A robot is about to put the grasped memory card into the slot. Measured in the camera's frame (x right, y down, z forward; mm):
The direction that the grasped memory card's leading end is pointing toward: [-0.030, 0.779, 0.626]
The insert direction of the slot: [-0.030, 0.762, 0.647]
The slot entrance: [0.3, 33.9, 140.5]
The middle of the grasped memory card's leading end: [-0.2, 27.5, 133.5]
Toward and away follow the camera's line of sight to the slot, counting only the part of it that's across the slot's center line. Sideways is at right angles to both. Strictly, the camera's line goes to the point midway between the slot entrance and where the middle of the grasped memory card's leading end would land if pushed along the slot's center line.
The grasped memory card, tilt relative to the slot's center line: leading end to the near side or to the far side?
Near side

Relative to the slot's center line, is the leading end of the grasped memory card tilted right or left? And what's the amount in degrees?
0°

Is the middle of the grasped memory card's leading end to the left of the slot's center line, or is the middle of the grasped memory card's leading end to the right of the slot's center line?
Left

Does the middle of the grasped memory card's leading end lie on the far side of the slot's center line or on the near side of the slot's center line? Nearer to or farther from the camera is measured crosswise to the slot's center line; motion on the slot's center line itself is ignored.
Near side
